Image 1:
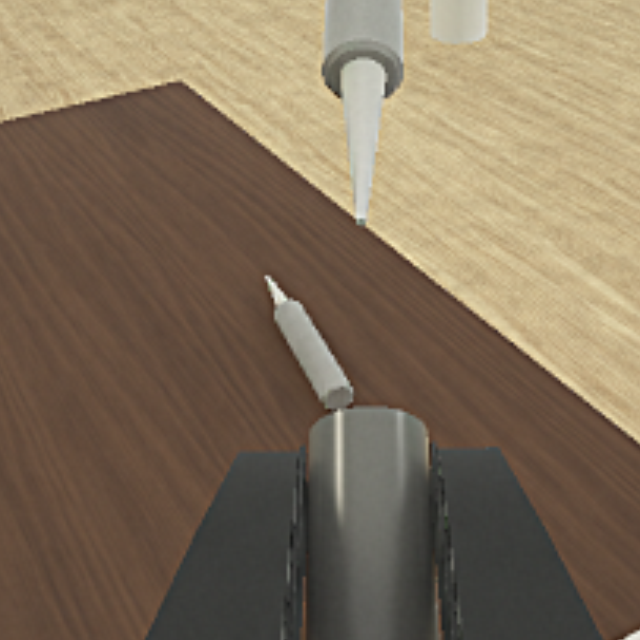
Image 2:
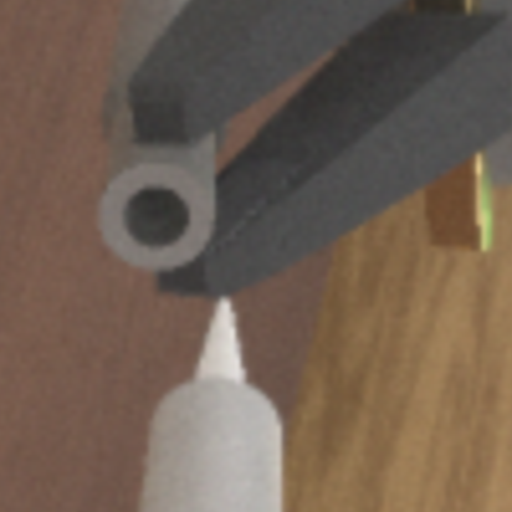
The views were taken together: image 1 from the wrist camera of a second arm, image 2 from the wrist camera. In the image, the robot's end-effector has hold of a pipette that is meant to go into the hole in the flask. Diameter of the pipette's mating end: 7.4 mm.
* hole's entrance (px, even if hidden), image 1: [368, 436]
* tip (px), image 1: [361, 222]
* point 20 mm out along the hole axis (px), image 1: [366, 311]
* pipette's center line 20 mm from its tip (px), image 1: [362, 124]
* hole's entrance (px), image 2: [156, 217]
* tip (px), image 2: [223, 305]
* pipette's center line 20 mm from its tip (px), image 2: [219, 381]
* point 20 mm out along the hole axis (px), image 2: [150, 278]
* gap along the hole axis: 28.9 mm
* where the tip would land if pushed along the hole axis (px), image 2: [223, 213]
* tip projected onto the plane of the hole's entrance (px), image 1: [363, 401]
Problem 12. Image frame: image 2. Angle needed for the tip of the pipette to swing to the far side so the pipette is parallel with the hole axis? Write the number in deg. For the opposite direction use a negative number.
-1
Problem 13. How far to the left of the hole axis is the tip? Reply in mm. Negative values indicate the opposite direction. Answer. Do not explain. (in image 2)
-9.0
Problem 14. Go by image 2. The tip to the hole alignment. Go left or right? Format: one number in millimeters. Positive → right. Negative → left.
-9.0
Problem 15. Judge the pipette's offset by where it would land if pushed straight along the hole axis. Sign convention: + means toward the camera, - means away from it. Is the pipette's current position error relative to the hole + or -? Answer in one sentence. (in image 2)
The error is +.
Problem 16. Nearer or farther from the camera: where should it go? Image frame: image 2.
farther
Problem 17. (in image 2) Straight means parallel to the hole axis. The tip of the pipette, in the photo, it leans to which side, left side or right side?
right
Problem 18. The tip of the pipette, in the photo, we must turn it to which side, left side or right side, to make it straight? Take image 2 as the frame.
left
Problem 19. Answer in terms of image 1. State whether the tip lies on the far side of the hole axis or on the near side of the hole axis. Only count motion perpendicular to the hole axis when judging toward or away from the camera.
near side
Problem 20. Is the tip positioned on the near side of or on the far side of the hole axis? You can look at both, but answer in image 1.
near side
